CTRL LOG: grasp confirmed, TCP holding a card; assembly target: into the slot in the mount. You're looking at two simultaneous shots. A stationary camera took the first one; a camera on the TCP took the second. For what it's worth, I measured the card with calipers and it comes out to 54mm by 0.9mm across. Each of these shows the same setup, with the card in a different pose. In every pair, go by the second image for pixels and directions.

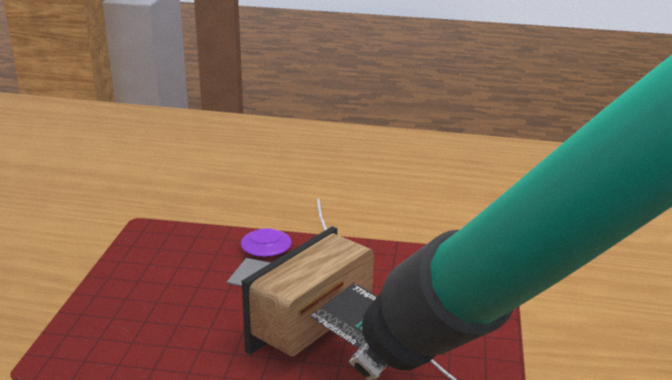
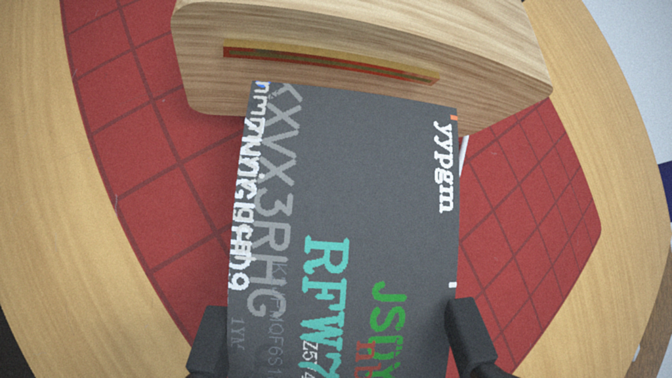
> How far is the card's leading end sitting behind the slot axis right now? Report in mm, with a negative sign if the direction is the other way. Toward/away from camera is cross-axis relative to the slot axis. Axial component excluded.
+3
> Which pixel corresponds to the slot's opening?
[340, 64]
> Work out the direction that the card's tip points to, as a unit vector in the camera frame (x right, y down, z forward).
[0.06, -0.98, 0.16]

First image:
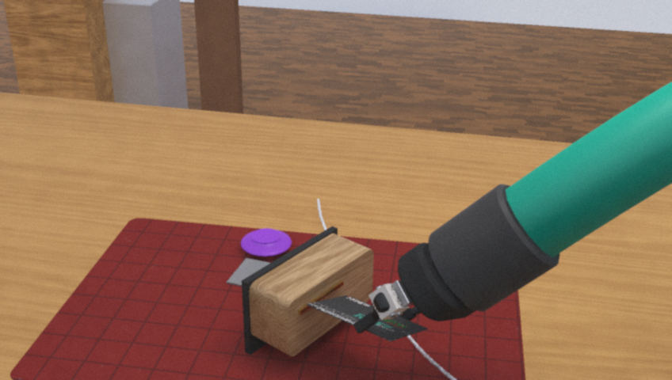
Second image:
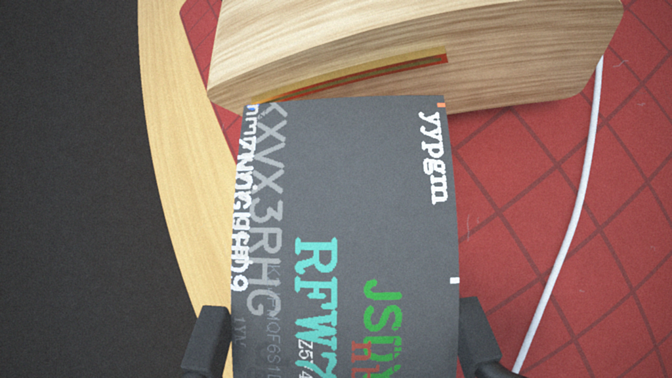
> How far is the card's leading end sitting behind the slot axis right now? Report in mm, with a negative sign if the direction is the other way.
0
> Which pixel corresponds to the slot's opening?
[340, 81]
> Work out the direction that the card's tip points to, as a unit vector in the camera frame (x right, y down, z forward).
[0.00, -0.97, 0.23]

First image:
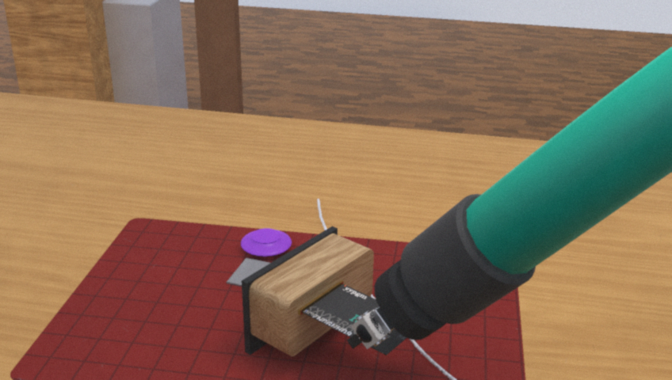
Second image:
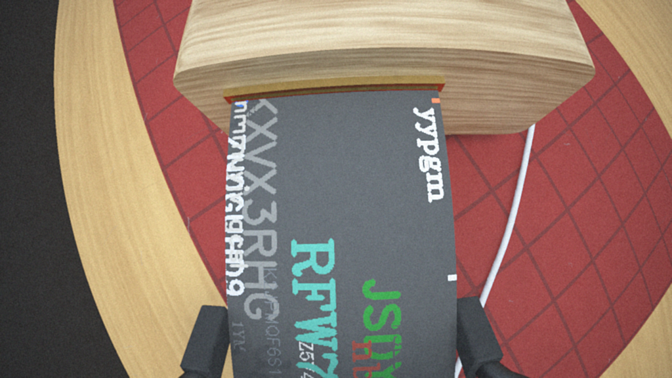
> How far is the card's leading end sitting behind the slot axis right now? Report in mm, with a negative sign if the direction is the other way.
0
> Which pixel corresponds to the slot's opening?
[332, 90]
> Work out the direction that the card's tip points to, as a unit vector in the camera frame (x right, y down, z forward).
[-0.03, -0.98, 0.18]

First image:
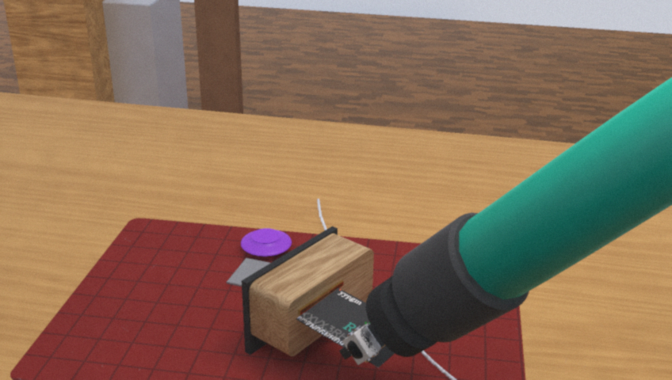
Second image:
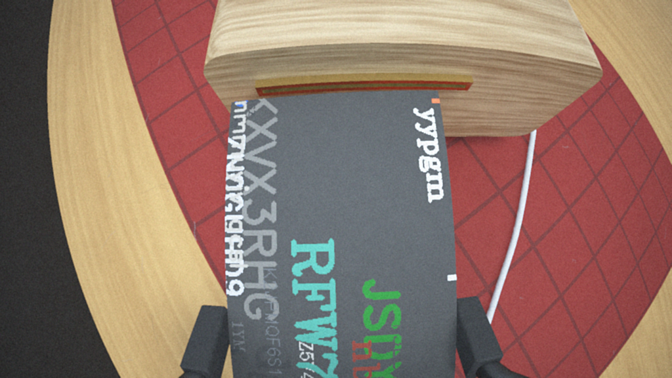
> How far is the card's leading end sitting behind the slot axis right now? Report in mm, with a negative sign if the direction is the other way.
-1
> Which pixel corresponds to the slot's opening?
[367, 85]
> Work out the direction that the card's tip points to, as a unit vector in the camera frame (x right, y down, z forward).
[-0.03, -0.98, 0.18]
